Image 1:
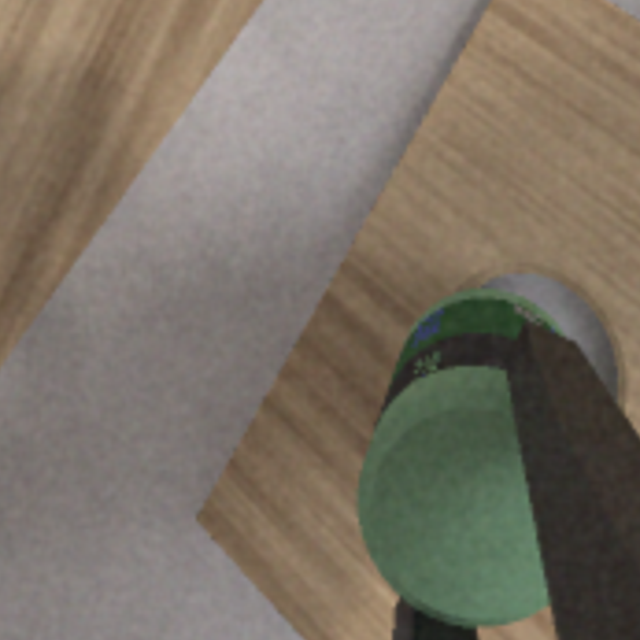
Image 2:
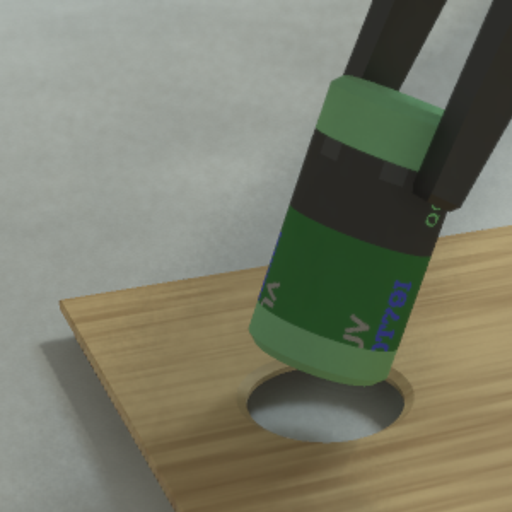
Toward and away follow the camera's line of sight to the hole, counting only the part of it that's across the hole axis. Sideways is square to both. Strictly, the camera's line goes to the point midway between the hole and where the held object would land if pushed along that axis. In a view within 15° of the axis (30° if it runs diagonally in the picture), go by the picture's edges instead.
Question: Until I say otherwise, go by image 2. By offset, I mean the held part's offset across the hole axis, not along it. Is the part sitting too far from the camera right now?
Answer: No

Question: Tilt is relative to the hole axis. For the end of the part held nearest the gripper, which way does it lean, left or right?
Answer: right

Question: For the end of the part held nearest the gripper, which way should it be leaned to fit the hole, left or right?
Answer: left

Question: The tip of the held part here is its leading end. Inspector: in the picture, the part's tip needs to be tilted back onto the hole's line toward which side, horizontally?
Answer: Right

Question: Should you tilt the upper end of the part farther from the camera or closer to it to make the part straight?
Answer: closer

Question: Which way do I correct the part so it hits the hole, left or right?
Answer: right
